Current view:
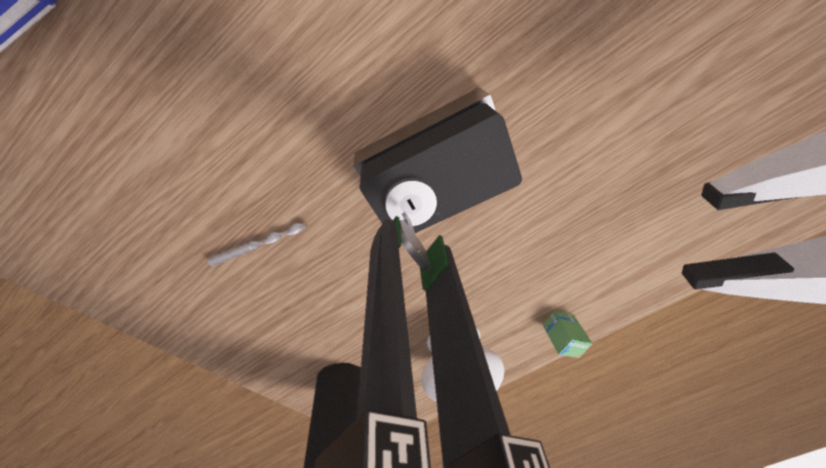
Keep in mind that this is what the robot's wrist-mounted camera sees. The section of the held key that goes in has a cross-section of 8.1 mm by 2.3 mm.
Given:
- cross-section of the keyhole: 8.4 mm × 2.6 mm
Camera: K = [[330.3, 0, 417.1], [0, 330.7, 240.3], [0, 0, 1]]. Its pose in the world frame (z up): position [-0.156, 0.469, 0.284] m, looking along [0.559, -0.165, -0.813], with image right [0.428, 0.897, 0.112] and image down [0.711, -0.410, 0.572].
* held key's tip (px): (404, 214)
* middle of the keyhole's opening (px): (411, 204)
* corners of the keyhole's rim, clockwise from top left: (406, 200), (410, 198), (416, 208), (412, 210)
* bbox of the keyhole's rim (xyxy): [406, 198, 416, 210]
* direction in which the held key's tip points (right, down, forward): [-0.15, -0.48, 0.86]
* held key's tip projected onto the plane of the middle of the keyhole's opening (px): (404, 208)
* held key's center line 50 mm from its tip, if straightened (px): (413, 267)
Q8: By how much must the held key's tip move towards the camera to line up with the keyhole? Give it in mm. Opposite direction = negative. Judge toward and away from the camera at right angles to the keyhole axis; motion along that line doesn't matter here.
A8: 1.7
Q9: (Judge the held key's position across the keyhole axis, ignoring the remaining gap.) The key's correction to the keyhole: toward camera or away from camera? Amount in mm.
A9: Toward camera, 1.7 mm.
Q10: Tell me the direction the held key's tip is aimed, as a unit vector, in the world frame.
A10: [0.08, -0.08, -0.99]
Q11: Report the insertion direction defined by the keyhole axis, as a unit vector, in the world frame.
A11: [0.00, 0.00, -1.00]
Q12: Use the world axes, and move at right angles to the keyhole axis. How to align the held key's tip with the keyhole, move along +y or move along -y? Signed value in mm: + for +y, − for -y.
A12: 5.1
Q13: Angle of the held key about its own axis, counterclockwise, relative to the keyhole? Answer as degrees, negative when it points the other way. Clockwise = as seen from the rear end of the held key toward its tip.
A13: 7
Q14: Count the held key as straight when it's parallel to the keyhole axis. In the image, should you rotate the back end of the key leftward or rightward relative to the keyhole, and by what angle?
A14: Leftward, 3°
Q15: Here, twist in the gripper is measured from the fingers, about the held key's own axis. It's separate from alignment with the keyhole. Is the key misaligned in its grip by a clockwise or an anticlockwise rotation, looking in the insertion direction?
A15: Clockwise
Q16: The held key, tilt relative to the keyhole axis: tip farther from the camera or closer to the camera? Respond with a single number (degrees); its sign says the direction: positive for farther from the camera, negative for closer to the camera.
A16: 6
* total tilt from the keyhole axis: 6°
